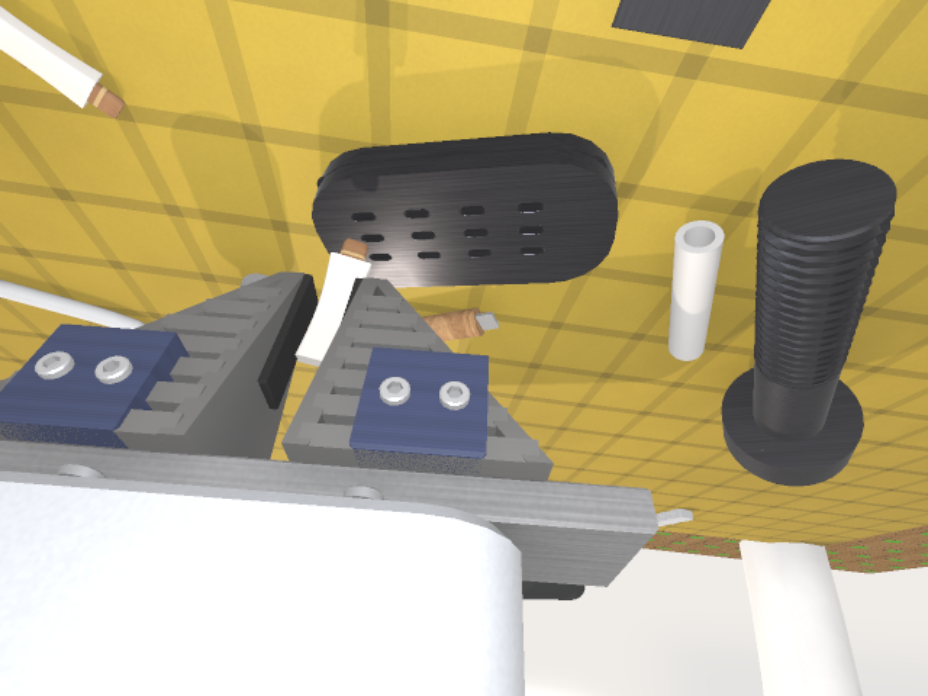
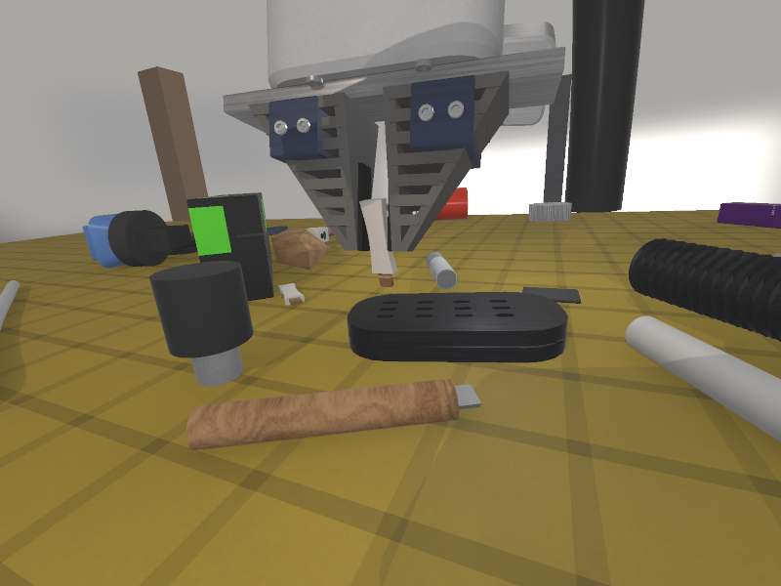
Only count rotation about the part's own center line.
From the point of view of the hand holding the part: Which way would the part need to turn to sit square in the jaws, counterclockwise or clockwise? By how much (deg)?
counterclockwise, 15°
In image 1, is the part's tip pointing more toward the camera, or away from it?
away
